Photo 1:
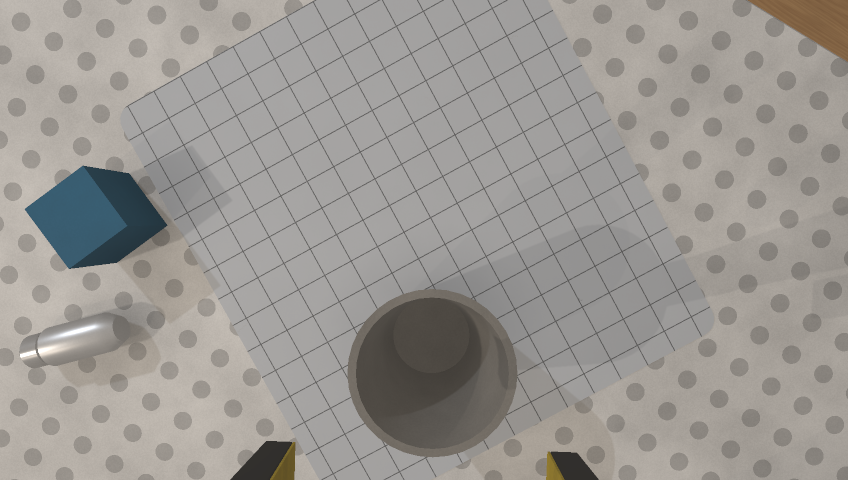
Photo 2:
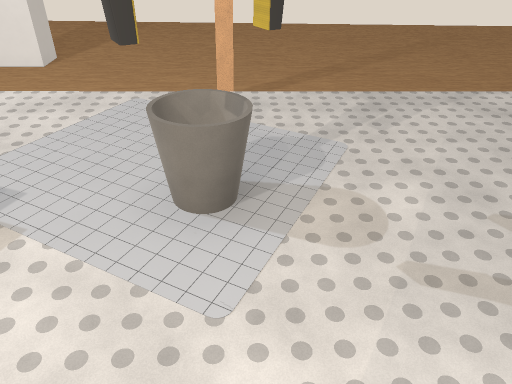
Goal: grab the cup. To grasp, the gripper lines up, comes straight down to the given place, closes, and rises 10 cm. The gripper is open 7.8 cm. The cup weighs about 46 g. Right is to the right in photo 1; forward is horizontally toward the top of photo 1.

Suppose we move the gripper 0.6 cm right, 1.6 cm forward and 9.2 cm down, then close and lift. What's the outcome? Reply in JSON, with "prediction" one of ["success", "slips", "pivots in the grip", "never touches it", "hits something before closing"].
{"prediction": "success"}

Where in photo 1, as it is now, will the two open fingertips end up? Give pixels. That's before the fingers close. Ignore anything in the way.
(357, 342) and (513, 348)

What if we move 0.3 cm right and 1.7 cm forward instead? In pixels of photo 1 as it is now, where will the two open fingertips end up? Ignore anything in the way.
(303, 415) and (556, 424)

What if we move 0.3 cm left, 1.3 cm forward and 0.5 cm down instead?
(290, 419) and (533, 428)
